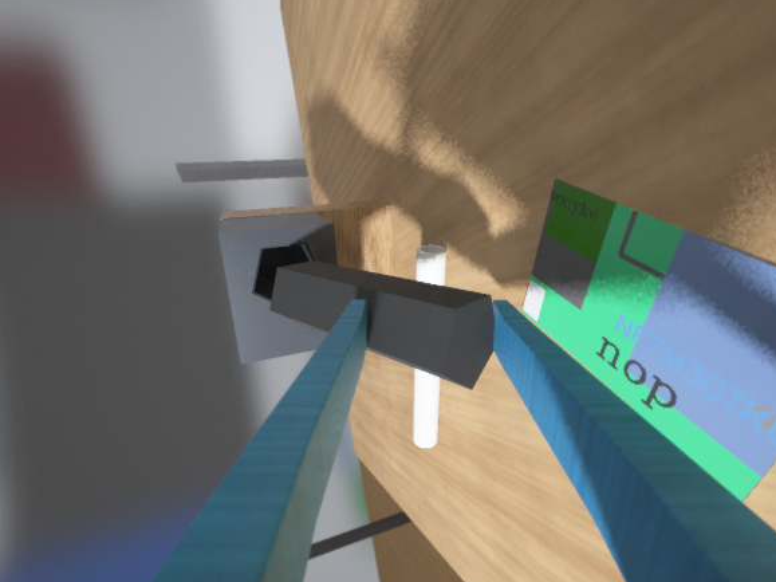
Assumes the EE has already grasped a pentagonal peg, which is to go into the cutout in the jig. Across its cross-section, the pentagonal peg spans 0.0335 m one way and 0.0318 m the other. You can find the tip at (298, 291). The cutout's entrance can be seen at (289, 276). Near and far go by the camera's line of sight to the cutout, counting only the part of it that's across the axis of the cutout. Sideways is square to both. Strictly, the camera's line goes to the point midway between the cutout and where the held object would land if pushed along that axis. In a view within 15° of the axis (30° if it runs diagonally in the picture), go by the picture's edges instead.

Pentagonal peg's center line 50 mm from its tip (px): (365, 311)
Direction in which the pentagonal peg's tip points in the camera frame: [-0.73, -0.16, 0.66]
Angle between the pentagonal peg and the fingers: 47°
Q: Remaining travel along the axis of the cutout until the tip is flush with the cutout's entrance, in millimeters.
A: Hard to tell from this far: roughly 0 to 16 mm. A closer look would help.
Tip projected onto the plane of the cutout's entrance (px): (295, 285)
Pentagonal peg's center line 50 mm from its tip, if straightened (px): (317, 326)
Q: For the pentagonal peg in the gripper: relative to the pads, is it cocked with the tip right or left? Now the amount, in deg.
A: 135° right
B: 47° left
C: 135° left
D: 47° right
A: B
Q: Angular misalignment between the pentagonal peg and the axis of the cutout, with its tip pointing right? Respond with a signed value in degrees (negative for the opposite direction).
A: -24
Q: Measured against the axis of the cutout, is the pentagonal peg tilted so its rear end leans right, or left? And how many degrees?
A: Right, 24°
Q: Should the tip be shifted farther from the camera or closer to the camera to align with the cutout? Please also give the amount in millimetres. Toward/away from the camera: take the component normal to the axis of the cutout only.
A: Closer, 5.8 mm
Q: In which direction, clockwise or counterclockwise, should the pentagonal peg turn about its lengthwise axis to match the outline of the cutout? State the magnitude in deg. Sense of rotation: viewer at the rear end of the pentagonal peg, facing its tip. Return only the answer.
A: Counterclockwise, 2°
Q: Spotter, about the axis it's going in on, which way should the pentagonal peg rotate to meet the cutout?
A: Counterclockwise
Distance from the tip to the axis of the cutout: 5.8 mm
